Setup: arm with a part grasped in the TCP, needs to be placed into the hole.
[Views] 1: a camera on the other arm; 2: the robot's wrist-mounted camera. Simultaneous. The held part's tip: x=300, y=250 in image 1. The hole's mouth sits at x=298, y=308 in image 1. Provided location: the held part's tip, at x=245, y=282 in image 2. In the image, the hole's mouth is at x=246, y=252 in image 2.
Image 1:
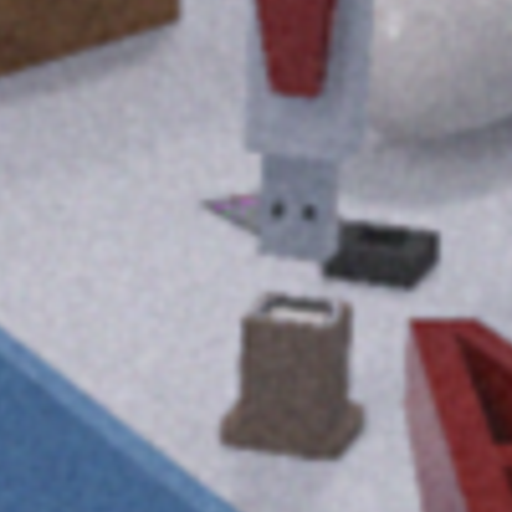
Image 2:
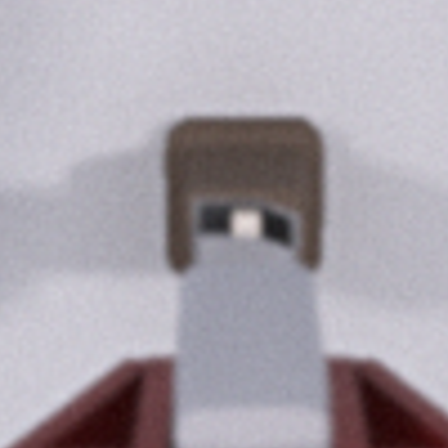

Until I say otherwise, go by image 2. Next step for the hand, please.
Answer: It's lined up and straight, so push it straight in.
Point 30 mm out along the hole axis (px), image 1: x=309, y=49
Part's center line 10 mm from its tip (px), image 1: x=304, y=165
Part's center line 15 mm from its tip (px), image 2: x=248, y=354
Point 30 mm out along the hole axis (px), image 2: x=251, y=399
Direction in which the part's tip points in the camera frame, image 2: [-0.01, -0.40, 0.92]
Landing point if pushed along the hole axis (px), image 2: x=244, y=252
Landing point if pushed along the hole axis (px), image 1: x=297, y=309
